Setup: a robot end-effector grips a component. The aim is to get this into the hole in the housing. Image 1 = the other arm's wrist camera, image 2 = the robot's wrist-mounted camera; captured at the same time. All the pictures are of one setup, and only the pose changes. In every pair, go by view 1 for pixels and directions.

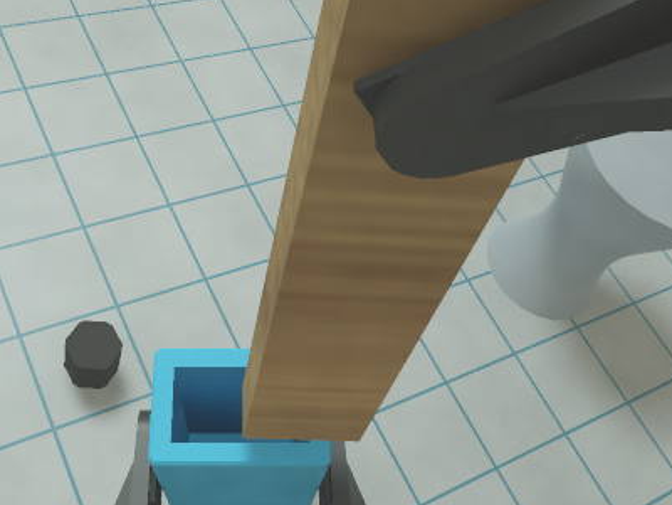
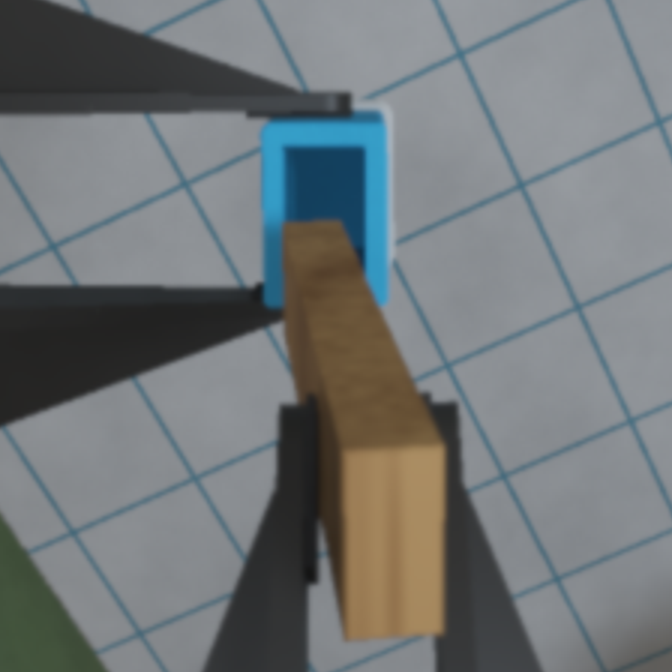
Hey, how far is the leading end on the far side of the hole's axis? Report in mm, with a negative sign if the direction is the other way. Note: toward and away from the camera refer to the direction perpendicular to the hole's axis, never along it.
-1
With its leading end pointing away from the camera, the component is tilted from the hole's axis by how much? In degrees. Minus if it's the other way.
-7
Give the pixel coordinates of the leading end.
(299, 414)
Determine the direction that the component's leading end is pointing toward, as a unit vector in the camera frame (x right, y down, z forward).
[-0.09, 0.55, 0.83]

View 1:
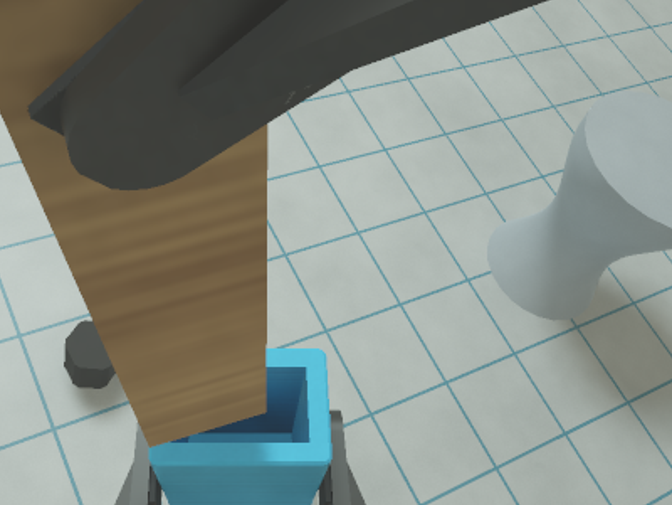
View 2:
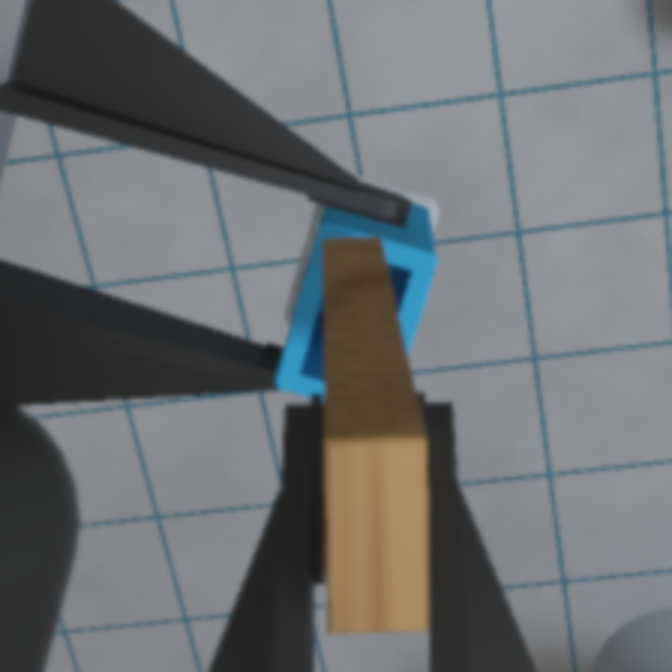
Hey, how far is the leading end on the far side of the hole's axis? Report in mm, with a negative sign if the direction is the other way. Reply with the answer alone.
-1
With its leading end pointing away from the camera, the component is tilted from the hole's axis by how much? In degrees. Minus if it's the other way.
-3
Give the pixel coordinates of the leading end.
(200, 403)
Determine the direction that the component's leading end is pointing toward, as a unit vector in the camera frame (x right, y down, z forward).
[0.03, 0.49, 0.87]

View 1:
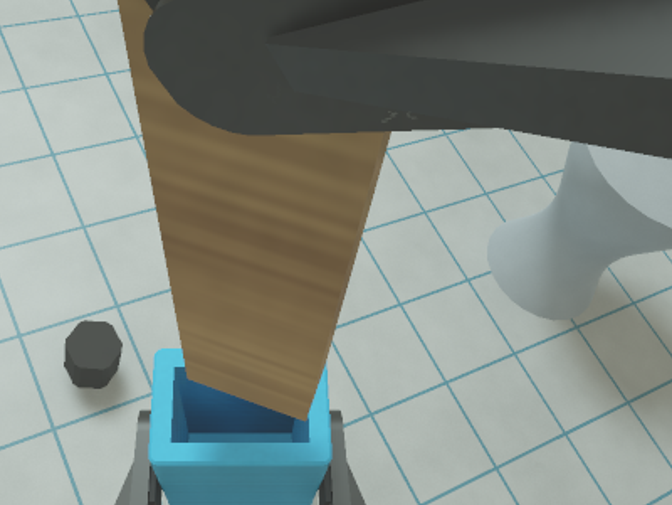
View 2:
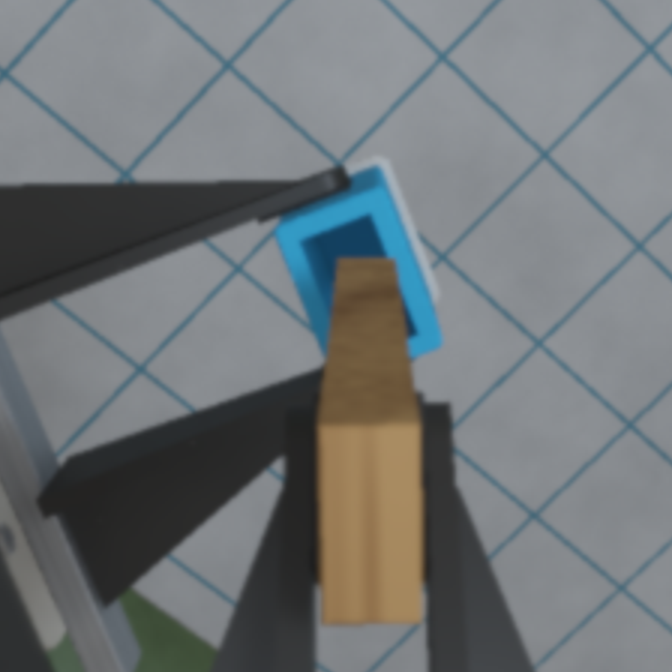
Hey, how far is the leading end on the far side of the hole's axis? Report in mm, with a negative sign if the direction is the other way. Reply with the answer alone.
1
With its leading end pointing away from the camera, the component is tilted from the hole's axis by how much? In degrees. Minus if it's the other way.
0
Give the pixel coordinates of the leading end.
(256, 373)
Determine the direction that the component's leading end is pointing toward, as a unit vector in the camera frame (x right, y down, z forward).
[0.00, 0.45, 0.89]

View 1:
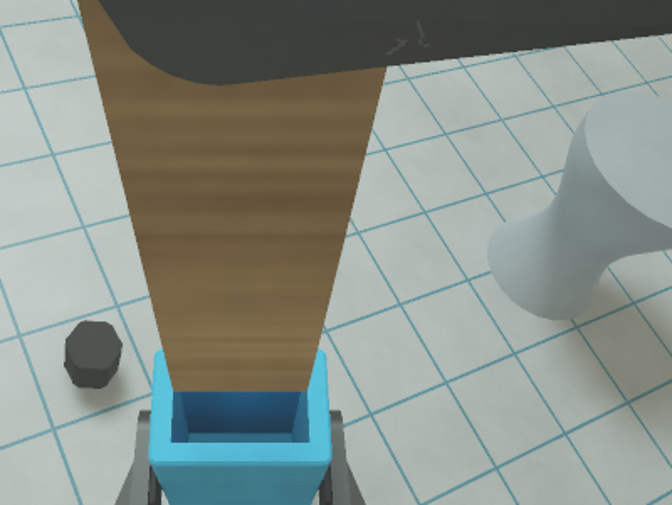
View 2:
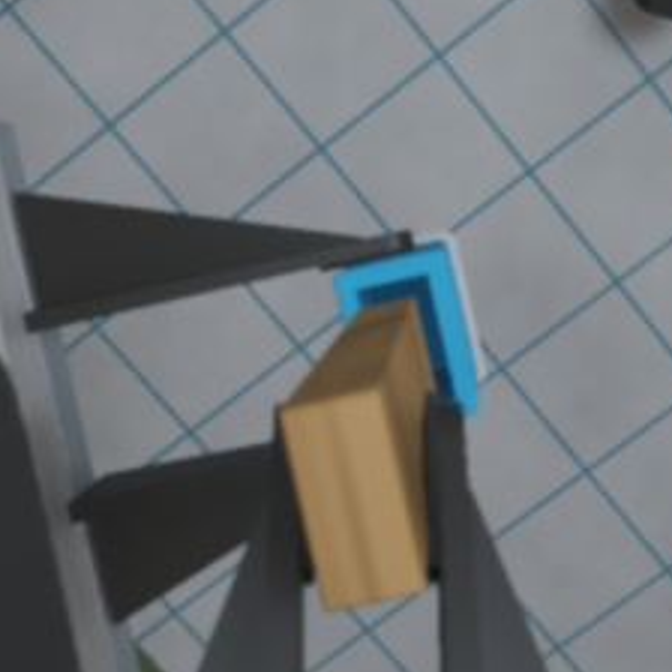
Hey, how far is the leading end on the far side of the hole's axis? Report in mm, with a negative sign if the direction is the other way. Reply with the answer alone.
0
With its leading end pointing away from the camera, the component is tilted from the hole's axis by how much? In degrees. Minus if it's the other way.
0
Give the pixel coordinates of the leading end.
(240, 361)
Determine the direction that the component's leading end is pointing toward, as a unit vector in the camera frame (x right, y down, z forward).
[0.00, 0.45, 0.89]

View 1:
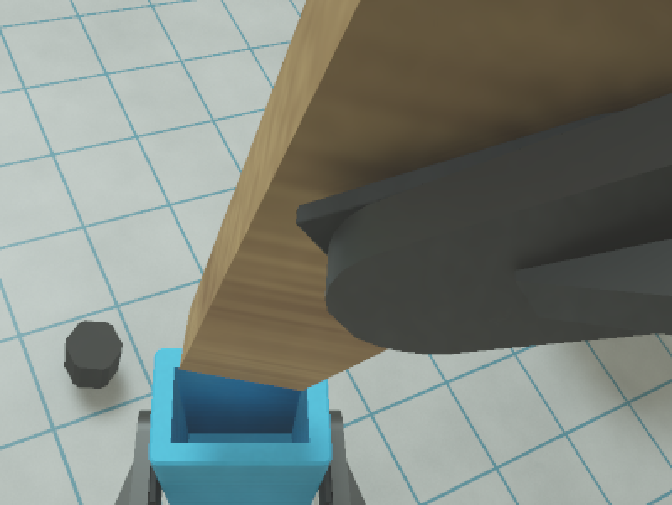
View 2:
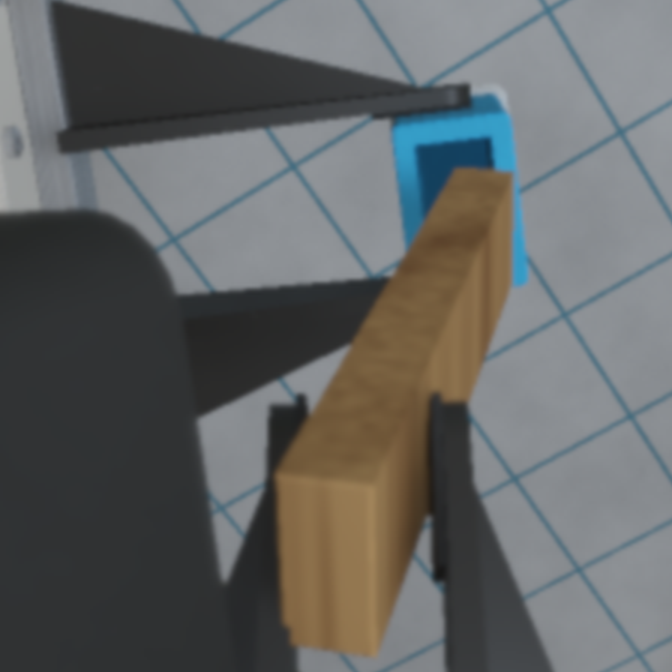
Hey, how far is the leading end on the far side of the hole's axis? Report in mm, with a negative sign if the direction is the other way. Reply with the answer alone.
3
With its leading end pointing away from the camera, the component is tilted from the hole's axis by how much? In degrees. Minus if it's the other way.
13
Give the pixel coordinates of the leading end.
(245, 350)
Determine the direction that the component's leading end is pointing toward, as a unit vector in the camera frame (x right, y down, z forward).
[-0.15, 0.24, 0.96]
